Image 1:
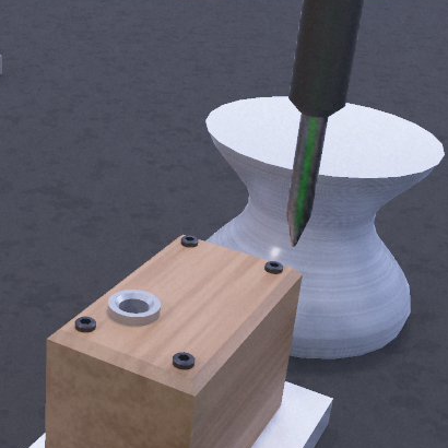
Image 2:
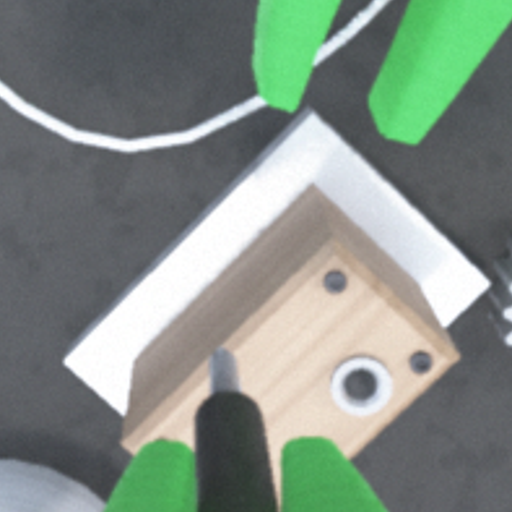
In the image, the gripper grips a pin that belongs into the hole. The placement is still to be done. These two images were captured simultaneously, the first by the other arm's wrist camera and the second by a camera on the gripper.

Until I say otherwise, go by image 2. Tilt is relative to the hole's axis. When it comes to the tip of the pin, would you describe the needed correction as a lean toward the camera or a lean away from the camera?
Toward

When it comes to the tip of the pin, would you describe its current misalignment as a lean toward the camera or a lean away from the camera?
Away

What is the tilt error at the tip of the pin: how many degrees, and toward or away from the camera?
2° away from the camera

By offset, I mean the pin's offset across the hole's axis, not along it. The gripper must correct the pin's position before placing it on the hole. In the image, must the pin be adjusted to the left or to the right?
To the right

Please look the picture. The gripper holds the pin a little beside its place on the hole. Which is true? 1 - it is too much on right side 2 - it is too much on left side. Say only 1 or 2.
2

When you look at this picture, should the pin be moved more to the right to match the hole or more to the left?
right

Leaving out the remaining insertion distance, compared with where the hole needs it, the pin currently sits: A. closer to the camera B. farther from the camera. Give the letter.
A

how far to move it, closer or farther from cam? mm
farther, 20.7 mm
